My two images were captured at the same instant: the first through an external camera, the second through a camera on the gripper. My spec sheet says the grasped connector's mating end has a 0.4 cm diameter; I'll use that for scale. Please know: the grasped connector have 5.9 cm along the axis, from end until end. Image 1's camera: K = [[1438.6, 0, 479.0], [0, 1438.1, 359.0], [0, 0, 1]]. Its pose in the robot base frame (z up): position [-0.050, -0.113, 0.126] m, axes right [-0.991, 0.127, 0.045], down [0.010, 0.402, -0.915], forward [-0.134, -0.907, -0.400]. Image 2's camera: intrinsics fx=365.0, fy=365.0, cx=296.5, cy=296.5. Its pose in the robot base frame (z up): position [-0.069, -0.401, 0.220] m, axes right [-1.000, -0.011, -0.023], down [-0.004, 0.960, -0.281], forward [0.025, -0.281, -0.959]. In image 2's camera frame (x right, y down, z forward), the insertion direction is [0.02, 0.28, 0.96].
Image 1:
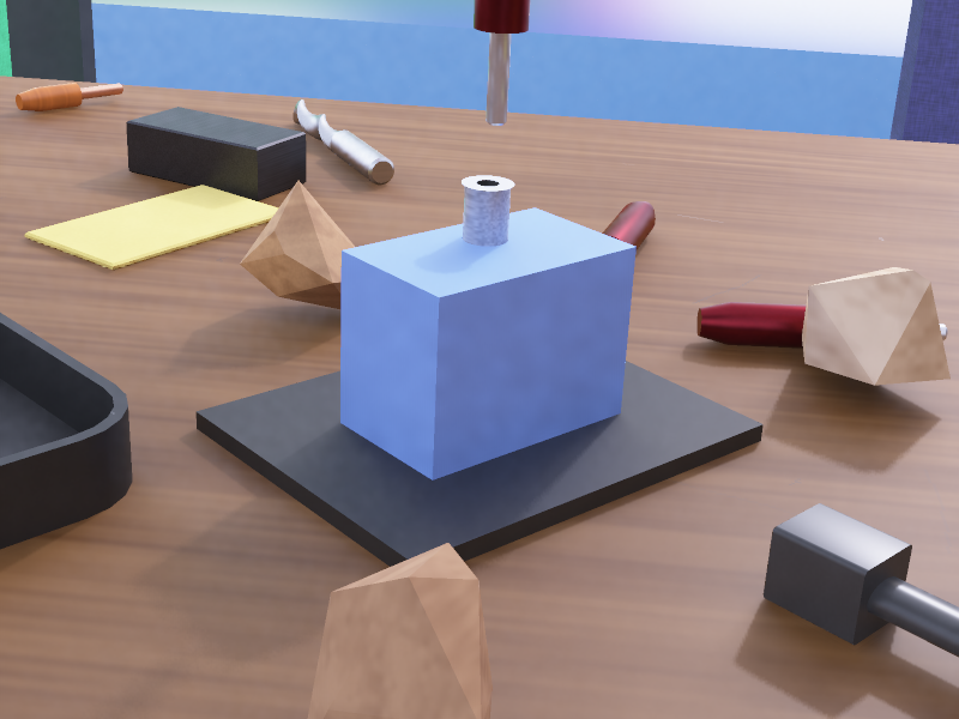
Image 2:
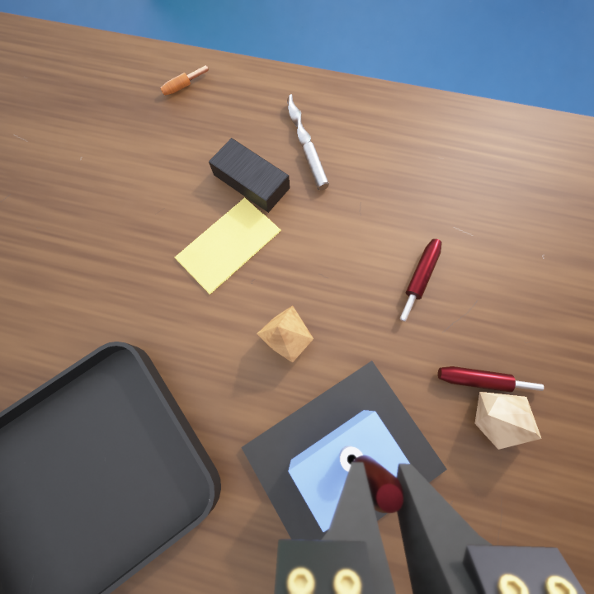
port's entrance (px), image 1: (488, 183)
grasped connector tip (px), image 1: (496, 124)
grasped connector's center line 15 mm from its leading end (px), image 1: (500, 44)
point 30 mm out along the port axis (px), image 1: (495, 26)
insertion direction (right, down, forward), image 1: [-0.05, 0.92, 0.40]
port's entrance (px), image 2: (351, 459)
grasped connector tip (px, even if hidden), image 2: (357, 462)
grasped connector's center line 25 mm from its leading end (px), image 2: (368, 474)
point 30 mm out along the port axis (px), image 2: (362, 471)
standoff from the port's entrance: 11.5 mm
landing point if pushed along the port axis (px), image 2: (354, 458)
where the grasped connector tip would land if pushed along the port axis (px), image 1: (493, 182)
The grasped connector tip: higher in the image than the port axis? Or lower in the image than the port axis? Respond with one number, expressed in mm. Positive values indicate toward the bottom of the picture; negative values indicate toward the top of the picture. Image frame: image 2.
-0.4
